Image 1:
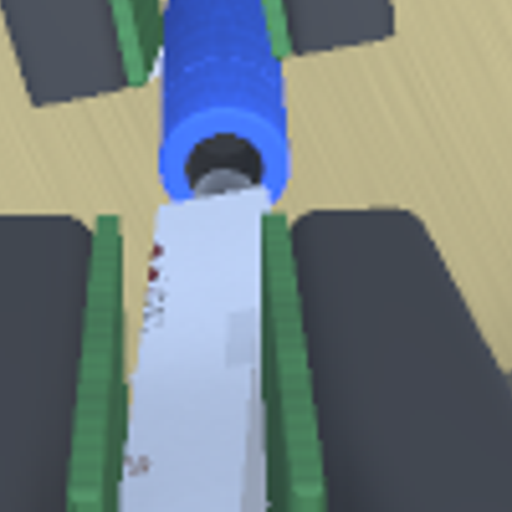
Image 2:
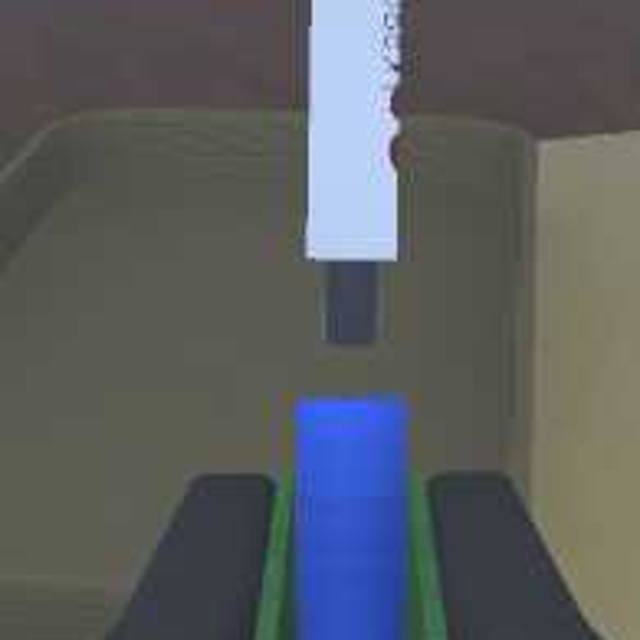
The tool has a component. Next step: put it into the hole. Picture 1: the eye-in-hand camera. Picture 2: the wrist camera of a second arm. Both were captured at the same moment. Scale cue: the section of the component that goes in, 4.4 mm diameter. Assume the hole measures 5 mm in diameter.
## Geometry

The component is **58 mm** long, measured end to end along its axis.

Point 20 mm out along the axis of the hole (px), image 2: (350, 142)

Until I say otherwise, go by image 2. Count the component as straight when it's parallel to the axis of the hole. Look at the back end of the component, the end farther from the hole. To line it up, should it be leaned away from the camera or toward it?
Away

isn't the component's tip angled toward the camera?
no
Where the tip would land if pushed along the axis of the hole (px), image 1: (224, 168)
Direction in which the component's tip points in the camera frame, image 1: [0.03, -0.43, 0.90]
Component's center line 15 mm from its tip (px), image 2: (353, 148)
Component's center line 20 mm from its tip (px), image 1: (213, 319)
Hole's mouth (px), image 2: (350, 398)
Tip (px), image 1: (225, 199)
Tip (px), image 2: (350, 343)
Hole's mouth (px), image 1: (224, 169)

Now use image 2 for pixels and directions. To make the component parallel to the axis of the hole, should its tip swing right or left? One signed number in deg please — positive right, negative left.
1

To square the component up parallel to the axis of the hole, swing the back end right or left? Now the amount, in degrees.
Left, 1°
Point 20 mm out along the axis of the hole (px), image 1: (229, 325)
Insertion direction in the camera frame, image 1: [-0.01, -0.56, 0.83]
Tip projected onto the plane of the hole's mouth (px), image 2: (350, 398)
